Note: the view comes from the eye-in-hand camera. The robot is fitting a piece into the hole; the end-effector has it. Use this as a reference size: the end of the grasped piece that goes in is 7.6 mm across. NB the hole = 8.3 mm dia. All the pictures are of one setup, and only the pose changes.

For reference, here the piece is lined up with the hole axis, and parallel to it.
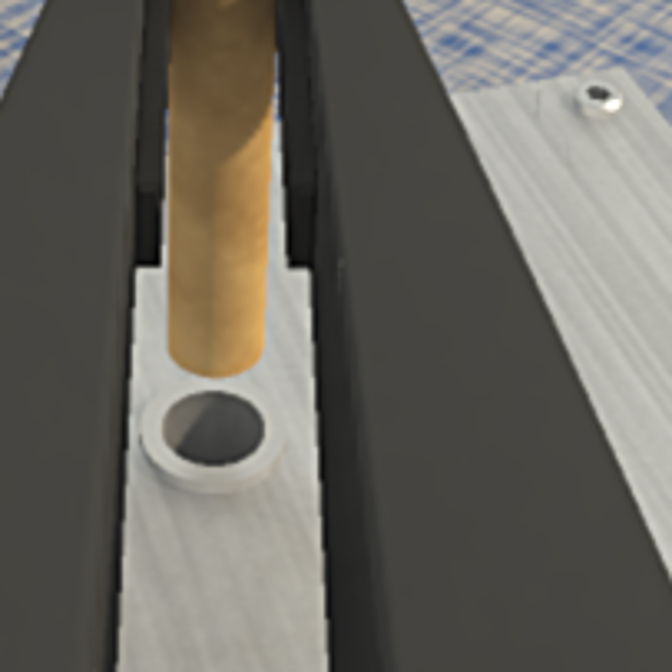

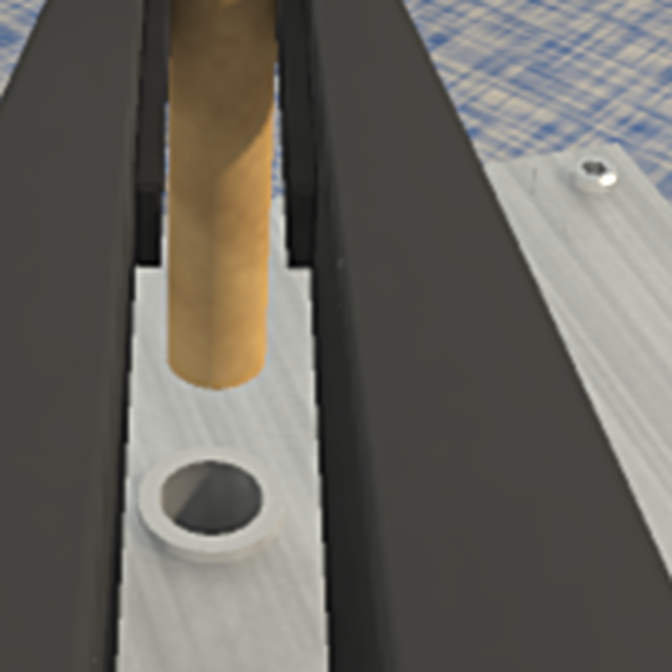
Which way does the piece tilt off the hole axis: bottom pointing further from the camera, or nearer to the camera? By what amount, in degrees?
0°
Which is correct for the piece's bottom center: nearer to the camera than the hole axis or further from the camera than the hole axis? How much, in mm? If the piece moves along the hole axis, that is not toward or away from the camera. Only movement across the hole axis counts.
0.1 mm further
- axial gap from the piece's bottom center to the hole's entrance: 13.7 mm

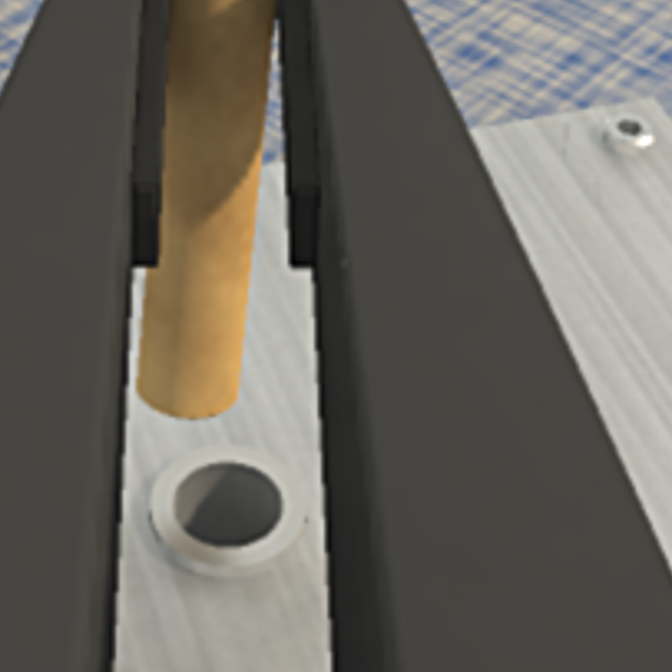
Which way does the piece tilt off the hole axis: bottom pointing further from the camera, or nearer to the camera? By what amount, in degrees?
15° nearer
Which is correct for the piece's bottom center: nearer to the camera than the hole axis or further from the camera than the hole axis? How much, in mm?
2.0 mm further
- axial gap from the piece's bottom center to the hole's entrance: 9.1 mm

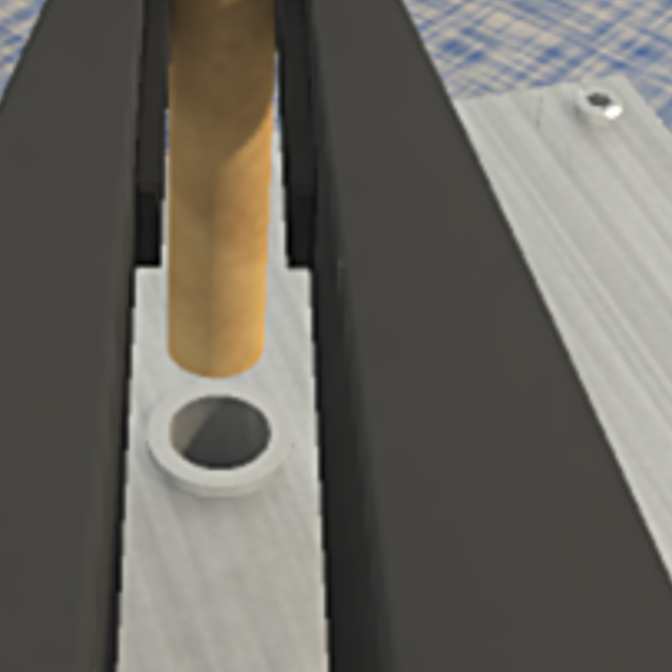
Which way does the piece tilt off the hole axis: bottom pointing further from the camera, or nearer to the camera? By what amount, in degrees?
0°
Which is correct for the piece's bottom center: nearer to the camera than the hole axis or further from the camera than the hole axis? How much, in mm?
1.5 mm nearer
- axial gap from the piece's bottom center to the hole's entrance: 10.2 mm

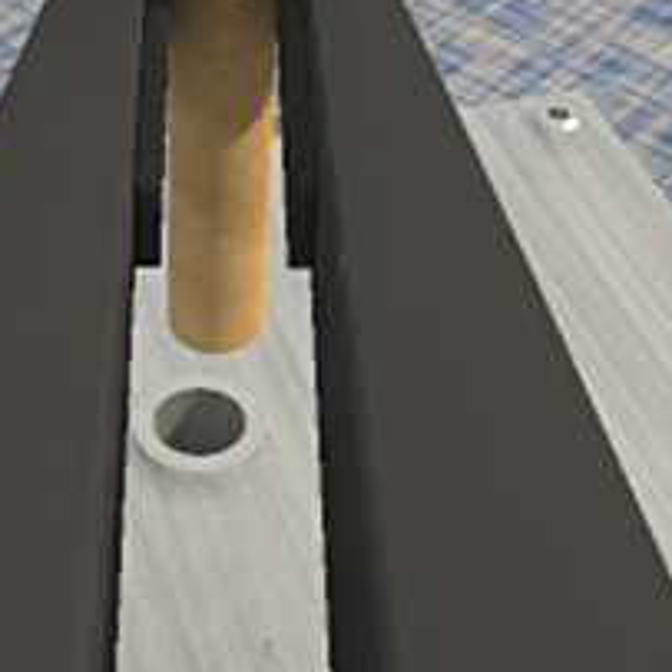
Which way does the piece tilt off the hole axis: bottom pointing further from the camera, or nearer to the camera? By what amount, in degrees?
6° further
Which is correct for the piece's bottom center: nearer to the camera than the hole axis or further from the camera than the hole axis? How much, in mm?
8.8 mm nearer
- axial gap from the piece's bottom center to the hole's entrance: 19.4 mm
